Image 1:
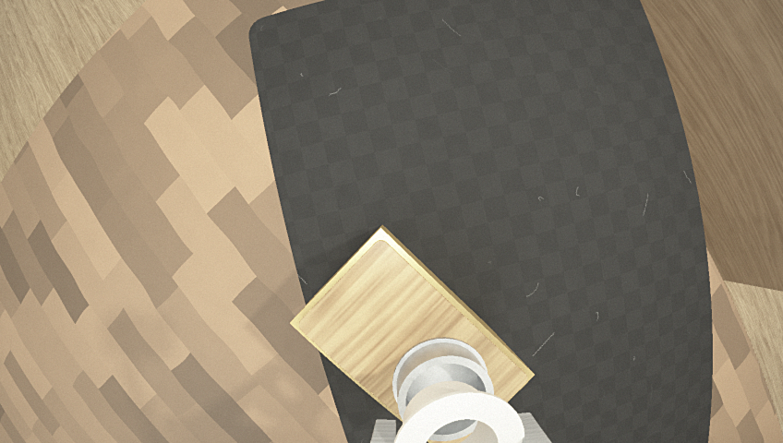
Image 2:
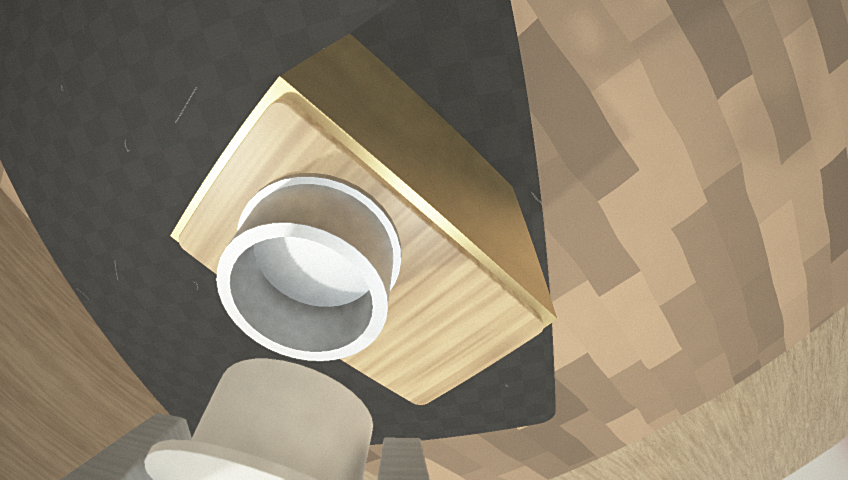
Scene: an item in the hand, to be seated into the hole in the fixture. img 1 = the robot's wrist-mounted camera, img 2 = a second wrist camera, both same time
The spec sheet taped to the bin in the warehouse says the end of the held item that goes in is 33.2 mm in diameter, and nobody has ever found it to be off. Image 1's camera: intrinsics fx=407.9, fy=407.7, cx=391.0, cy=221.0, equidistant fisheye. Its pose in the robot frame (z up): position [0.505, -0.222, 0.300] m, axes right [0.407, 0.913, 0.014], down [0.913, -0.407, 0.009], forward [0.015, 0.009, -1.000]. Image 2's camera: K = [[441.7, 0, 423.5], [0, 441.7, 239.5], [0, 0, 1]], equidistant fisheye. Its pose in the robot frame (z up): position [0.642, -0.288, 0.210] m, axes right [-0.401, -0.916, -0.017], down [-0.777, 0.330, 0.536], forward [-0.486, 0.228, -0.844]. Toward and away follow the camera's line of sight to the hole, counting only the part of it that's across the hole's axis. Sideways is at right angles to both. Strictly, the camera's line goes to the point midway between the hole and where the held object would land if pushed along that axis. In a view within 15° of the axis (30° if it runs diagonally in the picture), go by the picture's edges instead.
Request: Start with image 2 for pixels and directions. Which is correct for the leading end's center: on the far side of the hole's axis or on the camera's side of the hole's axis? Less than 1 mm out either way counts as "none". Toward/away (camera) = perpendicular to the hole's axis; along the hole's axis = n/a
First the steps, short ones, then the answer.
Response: Image 2: leading end at (294, 412), hole at (299, 300)
Image 1: leading end at (445, 419), hole at (446, 400)
Let g be the gap along the axis, d the offset away from image 2's camera, and s the offset to the right in image 2
s ≈ 6.5 mm
In image 2 it looks 22.5 mm out along the axis: 0.69 g + 0.73 d - 0.03 s = 22.5
In image 1 it looks 7.1 mm out along the axis: 0.46 g - 0.68 d - 0.58 s = 7.1
Solving: g = 29.0 mm, d = 3.7 mm
So: Far side

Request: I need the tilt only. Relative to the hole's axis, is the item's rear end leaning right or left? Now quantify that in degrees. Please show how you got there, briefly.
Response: Leading end at (294, 412)
10 mm back along its center line: (280, 452)
If it were straight, that would be at (284, 452)
The difference has a component of 3.1 px left
At about 5.15 px/mm, that's 3.1 / 5.15 = 0.6 mm
Its rear end leans asin(0.6 / 10) = 3° that way, so its leading end points right
So: Left, 3°

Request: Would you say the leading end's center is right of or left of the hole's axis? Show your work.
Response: Leading end at (294, 412), hole at (299, 300)
Gap along the axis ≈ 29.2 mm
Pushed straight in, it lands at (320, 318)
Its miss has a component of 25.8 px right
Scale that way ≈ 3.97 px/mm
Offset = 25.8 / 3.97 = 6.5 mm
So: Right

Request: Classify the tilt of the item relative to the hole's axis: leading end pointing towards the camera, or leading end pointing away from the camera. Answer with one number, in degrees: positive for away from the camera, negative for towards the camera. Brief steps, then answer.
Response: If it were straight, the item would be seen about 57° from end-on
It's seen about 59° from end-on
Its rear end leans 59 - 57 = 2° away from the camera, so its leading end points towards the camera
So: -2
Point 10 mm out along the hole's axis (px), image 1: (449, 410)
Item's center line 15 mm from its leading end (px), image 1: (454, 438)
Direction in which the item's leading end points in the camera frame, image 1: [-0.08, 0.00, 1.00]
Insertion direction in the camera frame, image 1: [-0.01, -0.01, 1.00]
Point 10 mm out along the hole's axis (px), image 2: (289, 328)
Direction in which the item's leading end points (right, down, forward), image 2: [0.09, -0.54, 0.84]
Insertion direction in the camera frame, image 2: [0.02, -0.54, 0.84]
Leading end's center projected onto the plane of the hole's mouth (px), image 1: (436, 389)
